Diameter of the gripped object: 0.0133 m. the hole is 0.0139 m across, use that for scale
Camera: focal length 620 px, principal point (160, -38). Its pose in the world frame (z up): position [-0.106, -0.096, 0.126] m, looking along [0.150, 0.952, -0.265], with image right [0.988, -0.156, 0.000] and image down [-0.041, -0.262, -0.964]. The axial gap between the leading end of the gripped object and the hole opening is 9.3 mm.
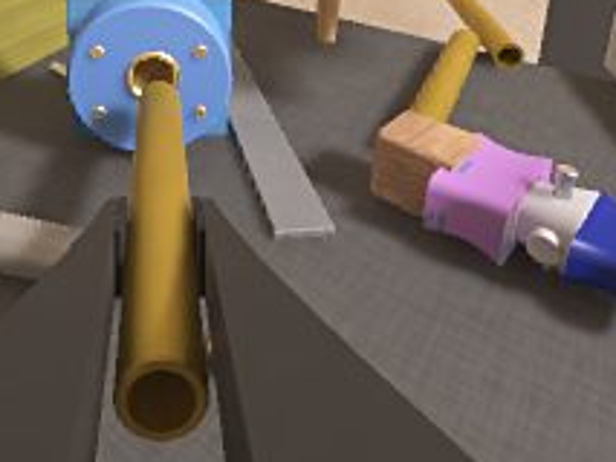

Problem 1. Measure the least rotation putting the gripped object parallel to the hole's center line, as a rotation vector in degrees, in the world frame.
[7, -1, 0]

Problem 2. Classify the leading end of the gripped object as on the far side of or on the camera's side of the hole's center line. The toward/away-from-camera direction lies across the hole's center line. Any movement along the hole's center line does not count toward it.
Far side

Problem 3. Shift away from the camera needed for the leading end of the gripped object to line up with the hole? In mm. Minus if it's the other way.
-3.5

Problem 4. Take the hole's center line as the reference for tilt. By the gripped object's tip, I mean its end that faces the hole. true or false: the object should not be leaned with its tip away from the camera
true

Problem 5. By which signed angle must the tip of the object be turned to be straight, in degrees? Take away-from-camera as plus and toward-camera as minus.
-7°

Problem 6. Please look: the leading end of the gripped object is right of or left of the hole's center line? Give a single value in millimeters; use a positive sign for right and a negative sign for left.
1.9

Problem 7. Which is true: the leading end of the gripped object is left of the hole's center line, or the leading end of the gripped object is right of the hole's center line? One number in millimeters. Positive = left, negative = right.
-1.9

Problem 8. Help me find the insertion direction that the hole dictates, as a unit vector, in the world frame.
[0.15, 0.99, 0.00]

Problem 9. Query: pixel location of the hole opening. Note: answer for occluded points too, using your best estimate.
(153, 78)

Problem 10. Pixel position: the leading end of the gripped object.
(158, 101)

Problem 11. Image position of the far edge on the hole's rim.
(153, 97)

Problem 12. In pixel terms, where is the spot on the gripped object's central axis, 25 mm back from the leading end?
(159, 133)

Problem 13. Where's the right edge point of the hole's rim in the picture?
(174, 78)

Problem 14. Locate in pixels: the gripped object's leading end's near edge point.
(159, 81)

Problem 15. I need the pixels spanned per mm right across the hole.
3.0

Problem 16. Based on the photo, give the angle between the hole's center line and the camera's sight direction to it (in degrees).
26

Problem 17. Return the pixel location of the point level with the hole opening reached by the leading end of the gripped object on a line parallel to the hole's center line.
(158, 87)

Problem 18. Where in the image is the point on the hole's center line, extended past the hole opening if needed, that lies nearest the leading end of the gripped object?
(153, 91)
